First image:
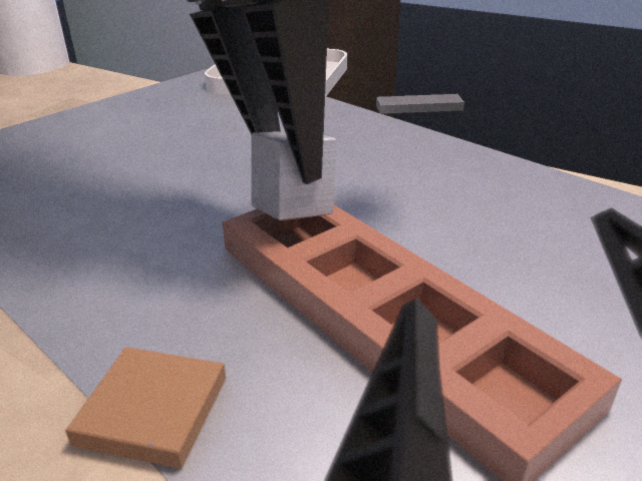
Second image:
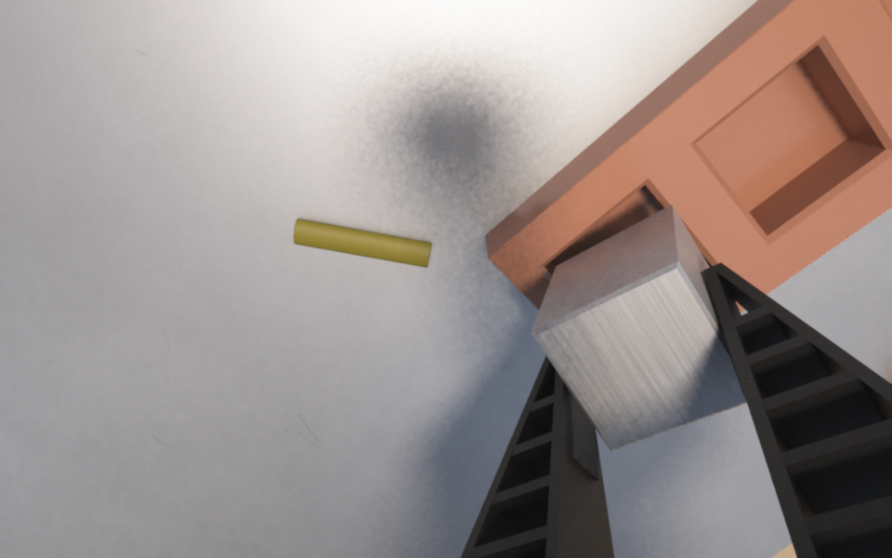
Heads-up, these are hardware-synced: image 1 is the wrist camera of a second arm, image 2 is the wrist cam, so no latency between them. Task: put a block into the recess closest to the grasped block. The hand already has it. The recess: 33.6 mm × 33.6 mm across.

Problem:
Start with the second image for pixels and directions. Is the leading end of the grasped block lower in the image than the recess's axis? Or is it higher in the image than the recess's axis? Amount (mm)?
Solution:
Lower, 1.1 mm

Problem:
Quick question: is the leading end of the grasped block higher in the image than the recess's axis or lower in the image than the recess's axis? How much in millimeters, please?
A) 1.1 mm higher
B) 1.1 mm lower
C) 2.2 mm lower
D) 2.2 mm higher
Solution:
B

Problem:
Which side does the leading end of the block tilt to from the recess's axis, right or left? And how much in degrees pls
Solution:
Right, 16°

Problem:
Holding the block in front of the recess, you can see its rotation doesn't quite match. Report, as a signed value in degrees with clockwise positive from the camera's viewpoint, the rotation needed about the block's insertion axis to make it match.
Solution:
-7 degrees

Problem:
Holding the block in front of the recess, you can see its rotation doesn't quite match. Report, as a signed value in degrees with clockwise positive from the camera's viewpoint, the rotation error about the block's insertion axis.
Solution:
+7 degrees

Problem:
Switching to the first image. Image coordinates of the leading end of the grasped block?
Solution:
[291, 210]

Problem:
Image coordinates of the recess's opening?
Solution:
[294, 222]

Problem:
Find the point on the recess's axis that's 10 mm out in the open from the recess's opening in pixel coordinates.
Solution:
[293, 206]

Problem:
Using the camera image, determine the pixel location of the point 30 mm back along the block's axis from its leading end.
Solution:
[292, 156]

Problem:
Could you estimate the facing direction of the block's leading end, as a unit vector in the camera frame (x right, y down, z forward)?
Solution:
[-0.03, 0.95, 0.30]

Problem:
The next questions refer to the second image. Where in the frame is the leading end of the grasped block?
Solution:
[644, 287]

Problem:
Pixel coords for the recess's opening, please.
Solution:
[632, 271]

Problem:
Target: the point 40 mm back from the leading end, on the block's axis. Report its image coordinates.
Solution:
[641, 363]

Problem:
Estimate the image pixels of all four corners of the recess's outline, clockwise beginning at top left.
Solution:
[544, 268], [646, 186], [719, 274], [619, 347]

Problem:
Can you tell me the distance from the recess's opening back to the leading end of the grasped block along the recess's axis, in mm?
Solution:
7.9 mm

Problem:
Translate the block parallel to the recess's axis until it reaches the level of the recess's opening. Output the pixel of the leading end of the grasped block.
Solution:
[635, 275]

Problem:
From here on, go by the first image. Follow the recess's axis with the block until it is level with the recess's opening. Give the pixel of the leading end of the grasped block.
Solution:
[292, 223]

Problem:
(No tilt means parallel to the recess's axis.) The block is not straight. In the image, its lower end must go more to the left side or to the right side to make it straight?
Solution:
right
